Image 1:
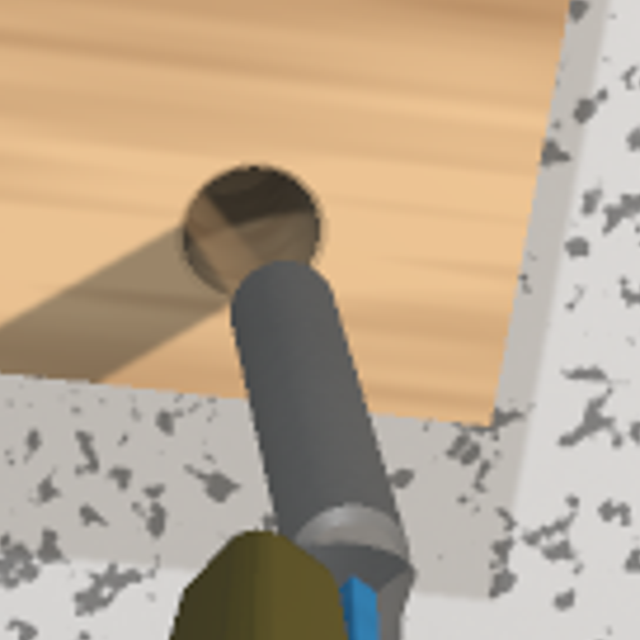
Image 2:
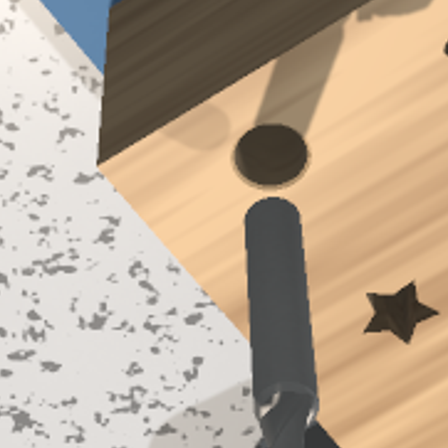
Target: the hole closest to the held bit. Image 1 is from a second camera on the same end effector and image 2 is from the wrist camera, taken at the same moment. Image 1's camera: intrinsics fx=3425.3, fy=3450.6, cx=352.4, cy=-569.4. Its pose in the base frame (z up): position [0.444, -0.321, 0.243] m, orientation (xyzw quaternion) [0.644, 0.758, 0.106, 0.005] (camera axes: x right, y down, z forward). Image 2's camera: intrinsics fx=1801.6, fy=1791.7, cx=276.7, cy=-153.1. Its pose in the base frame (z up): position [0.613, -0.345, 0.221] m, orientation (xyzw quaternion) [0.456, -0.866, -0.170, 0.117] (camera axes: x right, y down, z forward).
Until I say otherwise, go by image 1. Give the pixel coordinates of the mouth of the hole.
[251, 235]

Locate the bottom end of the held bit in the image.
[281, 306]

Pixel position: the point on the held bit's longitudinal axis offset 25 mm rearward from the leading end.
[339, 527]

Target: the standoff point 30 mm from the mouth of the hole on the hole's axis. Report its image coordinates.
[313, 478]

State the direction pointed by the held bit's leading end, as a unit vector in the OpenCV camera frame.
[-0.13, -0.17, 0.98]

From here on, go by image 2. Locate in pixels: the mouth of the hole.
[271, 156]

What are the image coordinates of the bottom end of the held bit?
[272, 217]

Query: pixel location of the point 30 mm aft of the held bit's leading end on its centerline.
[287, 419]

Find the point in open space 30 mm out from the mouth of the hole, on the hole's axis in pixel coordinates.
[285, 337]

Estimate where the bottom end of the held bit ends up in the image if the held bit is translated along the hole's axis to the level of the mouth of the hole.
[267, 161]

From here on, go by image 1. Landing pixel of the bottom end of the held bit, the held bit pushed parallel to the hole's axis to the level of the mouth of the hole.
[262, 232]

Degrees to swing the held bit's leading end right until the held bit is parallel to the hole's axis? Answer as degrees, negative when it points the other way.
0

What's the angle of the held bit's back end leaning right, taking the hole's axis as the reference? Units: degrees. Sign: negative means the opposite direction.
0

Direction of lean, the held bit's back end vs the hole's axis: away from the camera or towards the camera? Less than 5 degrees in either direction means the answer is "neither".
neither
